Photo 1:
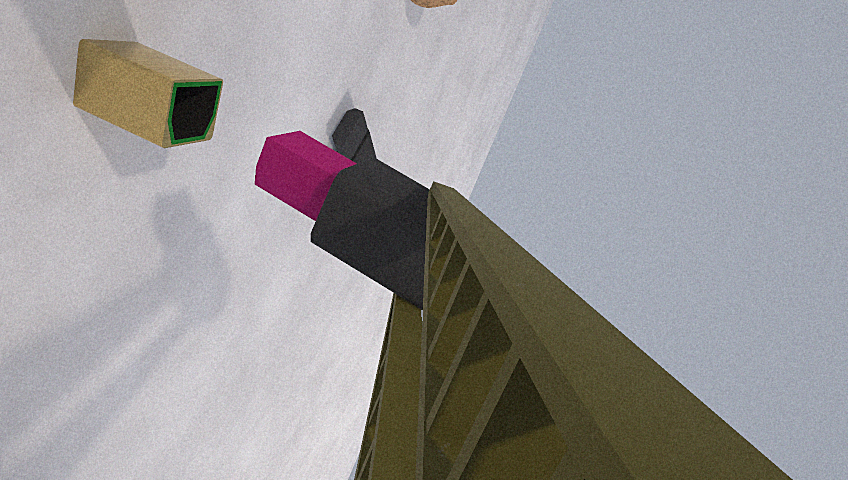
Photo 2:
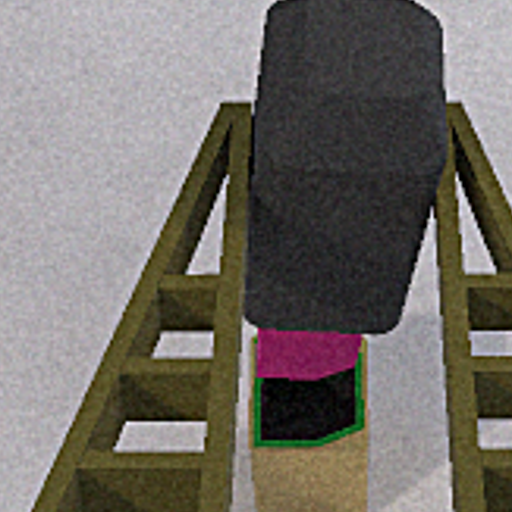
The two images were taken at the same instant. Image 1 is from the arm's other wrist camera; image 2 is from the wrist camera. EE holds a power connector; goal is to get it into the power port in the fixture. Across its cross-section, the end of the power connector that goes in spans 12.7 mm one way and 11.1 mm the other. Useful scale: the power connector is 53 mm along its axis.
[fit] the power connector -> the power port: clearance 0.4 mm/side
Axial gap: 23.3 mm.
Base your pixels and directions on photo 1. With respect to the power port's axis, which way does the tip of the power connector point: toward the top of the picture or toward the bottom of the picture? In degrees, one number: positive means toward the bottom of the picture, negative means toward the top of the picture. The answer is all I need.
-6.0

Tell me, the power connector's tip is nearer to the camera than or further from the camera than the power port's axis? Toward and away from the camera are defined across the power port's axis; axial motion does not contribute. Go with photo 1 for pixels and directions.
Nearer

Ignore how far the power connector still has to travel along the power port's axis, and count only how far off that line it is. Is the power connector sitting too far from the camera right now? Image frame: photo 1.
No

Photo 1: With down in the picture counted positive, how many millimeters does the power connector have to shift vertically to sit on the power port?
-1.5 mm

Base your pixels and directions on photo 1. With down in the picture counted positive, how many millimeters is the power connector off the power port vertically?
1.5 mm

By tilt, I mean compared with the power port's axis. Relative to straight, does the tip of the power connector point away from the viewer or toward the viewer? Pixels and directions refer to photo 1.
toward

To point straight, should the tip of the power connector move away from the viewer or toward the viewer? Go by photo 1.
away
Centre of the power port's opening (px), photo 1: (193, 112)
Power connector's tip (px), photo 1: (274, 156)
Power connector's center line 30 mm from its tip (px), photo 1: (398, 230)
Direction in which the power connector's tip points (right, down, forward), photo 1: [-0.85, -0.51, 0.12]
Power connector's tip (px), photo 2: (306, 330)
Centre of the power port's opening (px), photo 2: (308, 391)
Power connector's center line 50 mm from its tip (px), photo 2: (359, 61)
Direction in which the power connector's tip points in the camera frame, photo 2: [-0.14, 0.56, 0.82]
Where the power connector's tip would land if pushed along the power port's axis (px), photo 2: (309, 420)
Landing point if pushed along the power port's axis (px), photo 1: (180, 114)

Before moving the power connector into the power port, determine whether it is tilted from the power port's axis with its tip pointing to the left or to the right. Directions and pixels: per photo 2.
Left

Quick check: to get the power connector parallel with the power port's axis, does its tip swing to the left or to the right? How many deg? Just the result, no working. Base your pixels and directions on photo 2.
Right, 6.5 degrees
